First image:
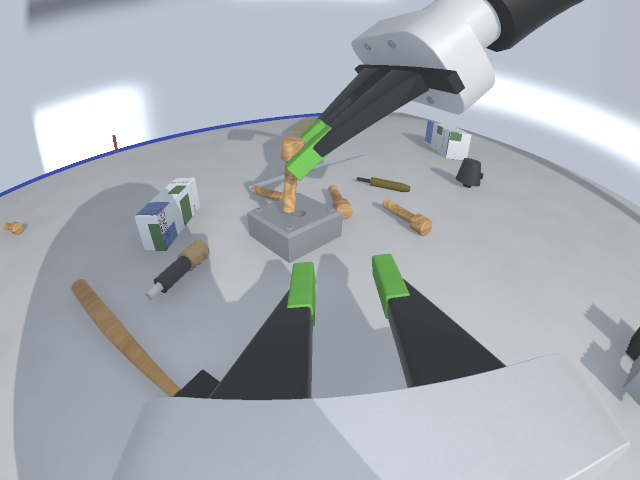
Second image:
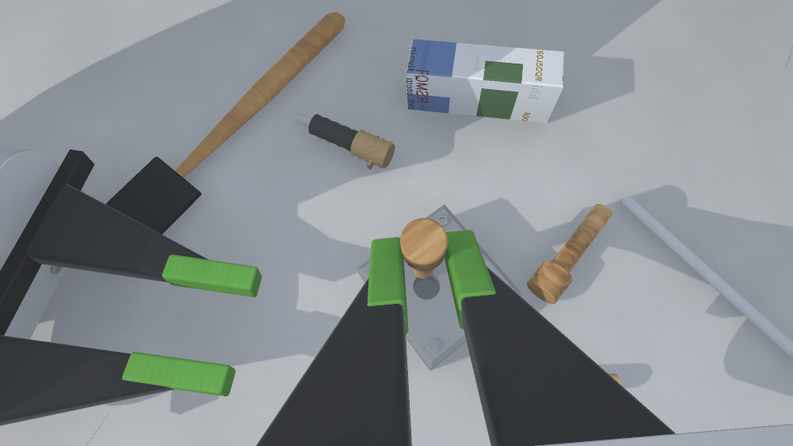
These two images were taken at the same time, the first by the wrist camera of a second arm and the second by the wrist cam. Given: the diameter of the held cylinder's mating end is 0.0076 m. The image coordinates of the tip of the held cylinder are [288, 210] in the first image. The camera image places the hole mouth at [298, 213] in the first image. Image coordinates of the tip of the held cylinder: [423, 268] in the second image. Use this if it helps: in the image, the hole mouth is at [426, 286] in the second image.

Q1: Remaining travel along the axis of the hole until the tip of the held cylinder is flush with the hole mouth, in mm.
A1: 3 mm

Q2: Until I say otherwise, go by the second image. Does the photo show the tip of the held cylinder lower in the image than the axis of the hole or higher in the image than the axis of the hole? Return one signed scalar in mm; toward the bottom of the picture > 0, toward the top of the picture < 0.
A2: -6

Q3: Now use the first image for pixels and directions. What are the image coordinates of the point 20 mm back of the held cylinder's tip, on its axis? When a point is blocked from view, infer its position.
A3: [290, 179]

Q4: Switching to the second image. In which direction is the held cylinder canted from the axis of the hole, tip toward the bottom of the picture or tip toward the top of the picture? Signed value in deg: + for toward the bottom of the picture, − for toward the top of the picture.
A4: -5

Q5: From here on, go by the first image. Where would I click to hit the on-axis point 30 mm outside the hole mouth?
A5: [297, 167]

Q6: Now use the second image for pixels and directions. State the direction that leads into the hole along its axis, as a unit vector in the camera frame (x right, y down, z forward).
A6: [0.06, 0.34, 0.94]

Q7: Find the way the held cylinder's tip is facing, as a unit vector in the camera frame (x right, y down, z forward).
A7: [0.05, 0.27, 0.96]

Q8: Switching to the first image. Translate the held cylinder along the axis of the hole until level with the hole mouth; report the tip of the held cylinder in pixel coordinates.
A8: [288, 214]

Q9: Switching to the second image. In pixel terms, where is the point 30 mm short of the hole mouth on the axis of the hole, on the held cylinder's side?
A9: [426, 265]

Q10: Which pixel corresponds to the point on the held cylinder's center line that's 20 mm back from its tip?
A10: [423, 257]

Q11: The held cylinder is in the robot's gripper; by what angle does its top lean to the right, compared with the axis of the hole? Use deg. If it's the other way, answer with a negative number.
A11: 0

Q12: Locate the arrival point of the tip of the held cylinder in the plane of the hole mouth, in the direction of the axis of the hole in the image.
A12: [423, 270]
